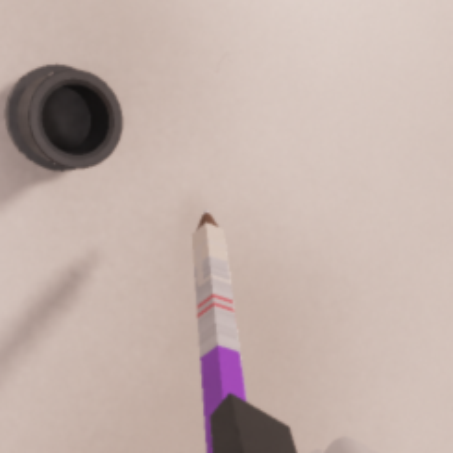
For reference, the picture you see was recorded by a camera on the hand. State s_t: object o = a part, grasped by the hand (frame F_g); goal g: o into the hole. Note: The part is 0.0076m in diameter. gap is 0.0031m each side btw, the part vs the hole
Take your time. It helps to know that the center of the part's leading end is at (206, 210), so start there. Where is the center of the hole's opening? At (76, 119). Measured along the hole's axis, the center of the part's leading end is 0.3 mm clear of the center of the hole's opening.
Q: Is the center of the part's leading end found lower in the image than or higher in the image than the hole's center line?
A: lower
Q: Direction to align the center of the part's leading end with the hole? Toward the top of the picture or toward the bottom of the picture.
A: up
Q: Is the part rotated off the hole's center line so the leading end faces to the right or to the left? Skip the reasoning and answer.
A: right
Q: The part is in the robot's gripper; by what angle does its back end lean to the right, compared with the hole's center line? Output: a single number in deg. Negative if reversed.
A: -12
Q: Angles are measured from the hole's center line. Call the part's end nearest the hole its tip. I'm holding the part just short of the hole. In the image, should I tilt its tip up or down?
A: Down
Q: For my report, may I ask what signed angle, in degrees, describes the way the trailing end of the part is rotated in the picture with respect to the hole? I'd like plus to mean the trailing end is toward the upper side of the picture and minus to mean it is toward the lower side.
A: -17°
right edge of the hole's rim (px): (110, 119)
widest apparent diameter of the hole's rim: 73 px
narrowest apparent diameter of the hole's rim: 67 px
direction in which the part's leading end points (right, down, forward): [-0.08, -0.60, 0.80]
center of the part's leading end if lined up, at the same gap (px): (76, 119)
